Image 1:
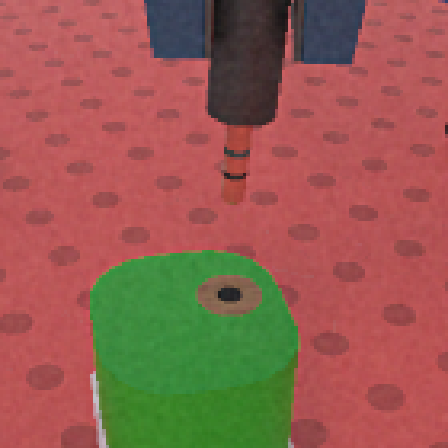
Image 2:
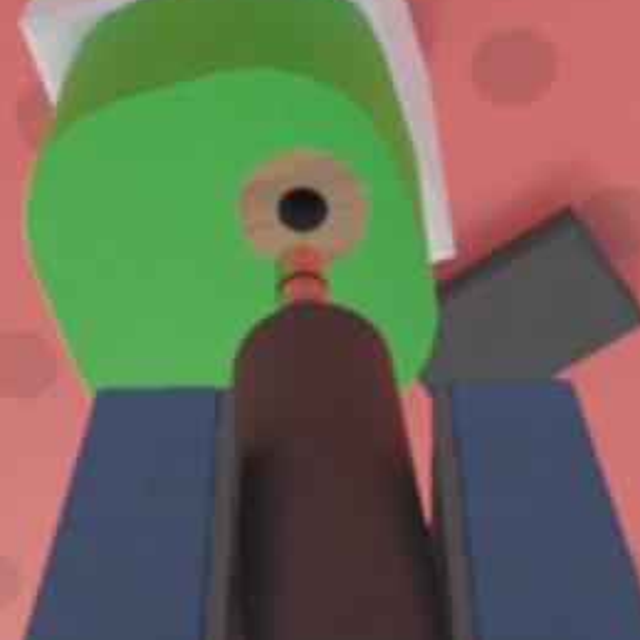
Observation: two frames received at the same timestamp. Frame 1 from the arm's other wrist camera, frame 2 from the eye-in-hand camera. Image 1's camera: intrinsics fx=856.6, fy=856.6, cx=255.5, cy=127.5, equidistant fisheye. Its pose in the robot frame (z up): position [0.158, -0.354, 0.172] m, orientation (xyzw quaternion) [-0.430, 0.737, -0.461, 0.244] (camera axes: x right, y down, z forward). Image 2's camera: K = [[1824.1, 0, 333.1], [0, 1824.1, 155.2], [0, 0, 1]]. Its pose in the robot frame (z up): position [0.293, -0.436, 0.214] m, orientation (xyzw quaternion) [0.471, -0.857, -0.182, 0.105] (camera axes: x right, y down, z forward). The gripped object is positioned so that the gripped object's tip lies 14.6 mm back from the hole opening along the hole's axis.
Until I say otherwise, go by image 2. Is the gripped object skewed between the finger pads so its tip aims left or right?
left
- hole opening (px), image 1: [229, 294]
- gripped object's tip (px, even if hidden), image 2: [299, 265]
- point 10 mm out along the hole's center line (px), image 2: [301, 273]
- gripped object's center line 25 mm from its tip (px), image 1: [249, 33]
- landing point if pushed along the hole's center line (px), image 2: [300, 171]
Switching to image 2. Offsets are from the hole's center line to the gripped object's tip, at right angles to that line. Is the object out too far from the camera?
No
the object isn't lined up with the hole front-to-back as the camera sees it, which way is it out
forward, toward the camera
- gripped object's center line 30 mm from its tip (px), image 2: [333, 535]
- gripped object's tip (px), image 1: [231, 200]
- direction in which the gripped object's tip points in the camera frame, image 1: [-0.10, 0.89, 0.45]
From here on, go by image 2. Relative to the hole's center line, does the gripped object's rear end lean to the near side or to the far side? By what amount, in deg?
near side, 1 degree
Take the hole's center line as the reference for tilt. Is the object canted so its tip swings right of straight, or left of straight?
Left
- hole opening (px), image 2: [302, 209]
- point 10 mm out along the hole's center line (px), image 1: [230, 239]
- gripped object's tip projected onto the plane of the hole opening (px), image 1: [229, 282]
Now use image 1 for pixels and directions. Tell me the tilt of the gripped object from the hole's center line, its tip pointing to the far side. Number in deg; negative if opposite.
0
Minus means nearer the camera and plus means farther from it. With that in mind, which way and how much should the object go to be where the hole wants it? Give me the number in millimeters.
-3.1 mm
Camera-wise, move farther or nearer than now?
Nearer
